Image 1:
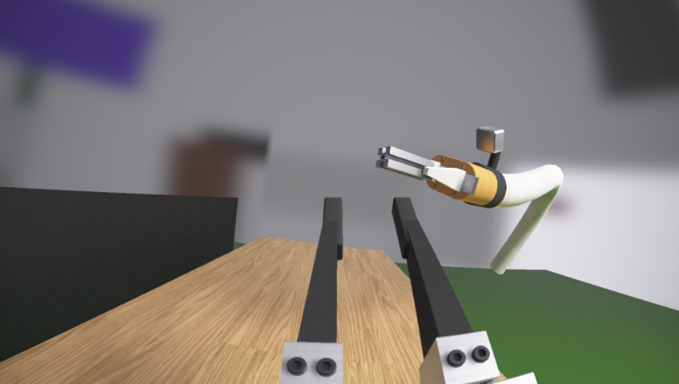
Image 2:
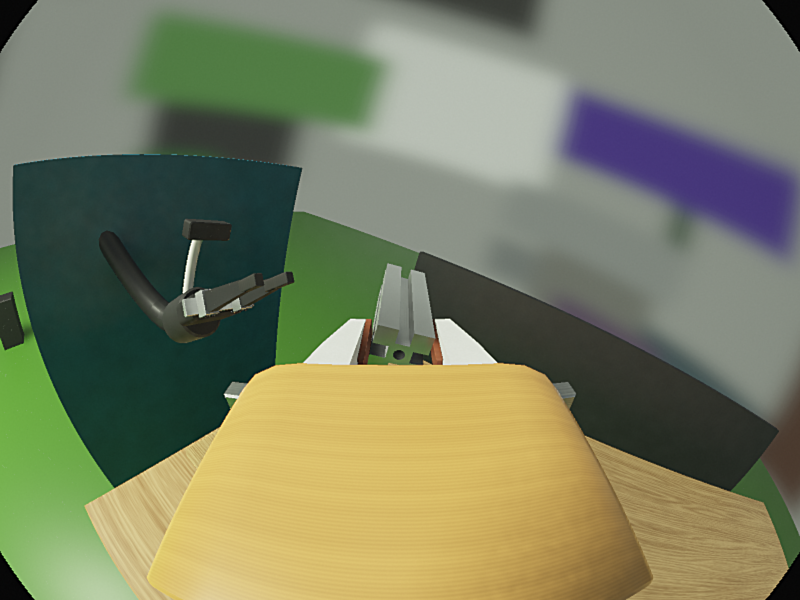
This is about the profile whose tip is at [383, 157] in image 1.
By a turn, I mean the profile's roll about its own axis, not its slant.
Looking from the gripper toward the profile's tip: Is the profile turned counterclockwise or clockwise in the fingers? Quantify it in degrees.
15 degrees clockwise

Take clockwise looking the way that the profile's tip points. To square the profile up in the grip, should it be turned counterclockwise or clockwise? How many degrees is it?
15 degrees counterclockwise

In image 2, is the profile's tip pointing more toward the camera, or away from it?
away
